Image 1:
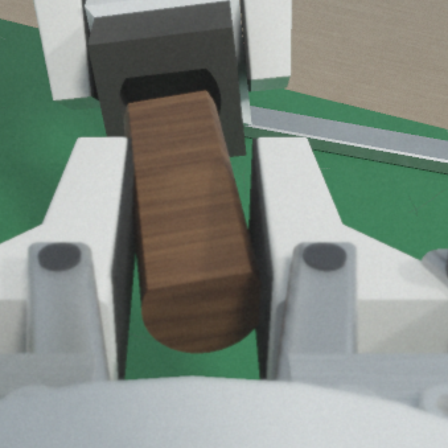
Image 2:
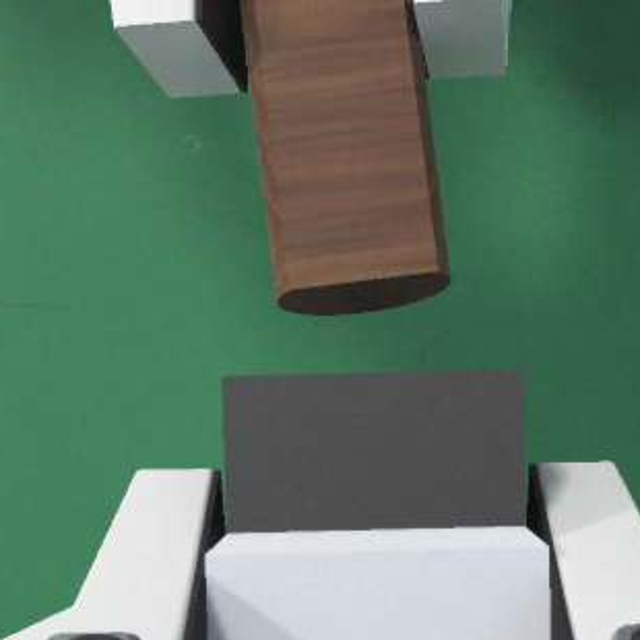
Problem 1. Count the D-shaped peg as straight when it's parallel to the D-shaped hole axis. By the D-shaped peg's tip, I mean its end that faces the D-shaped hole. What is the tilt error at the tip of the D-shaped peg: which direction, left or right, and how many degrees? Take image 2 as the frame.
Right, 6°
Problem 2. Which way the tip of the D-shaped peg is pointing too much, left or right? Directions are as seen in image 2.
It points too much to the right.
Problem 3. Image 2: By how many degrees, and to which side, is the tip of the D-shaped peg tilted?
6° to the right
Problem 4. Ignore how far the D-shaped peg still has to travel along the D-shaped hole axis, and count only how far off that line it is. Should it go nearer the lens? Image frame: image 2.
No
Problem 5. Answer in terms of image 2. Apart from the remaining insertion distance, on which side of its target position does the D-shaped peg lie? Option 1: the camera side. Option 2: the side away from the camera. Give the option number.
1
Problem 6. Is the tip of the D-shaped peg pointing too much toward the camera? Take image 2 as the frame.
Yes
